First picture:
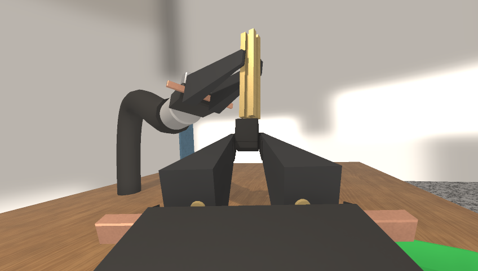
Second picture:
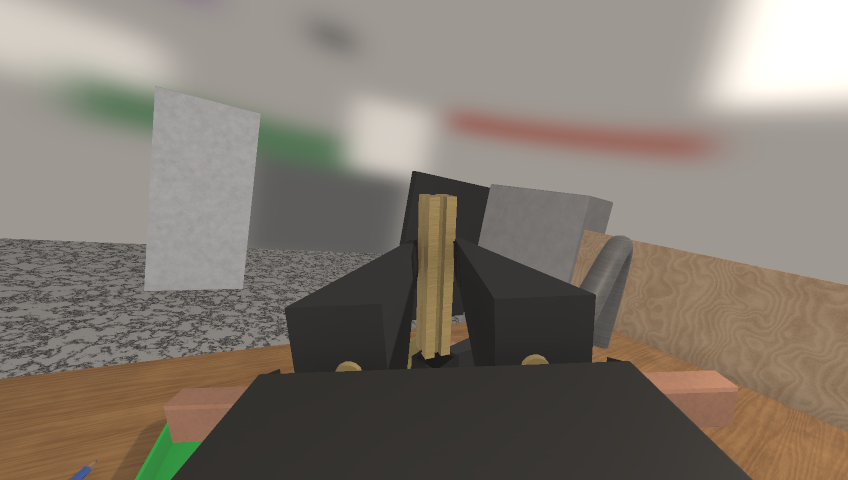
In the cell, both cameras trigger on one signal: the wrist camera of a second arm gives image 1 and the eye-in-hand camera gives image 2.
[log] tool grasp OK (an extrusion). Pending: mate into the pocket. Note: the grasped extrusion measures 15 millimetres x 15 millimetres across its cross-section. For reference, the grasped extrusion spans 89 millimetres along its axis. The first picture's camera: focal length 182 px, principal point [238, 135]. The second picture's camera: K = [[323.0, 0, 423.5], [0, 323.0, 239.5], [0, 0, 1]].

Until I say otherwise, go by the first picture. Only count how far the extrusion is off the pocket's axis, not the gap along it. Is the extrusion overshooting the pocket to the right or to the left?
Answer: right

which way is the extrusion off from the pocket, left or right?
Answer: right

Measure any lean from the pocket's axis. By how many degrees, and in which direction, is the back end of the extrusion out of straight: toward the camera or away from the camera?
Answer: 2.5°, toward the camera

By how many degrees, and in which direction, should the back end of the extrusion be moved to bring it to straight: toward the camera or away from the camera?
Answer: 2.5°, away from the camera

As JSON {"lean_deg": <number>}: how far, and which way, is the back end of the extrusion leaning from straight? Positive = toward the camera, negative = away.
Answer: {"lean_deg": 2.5}
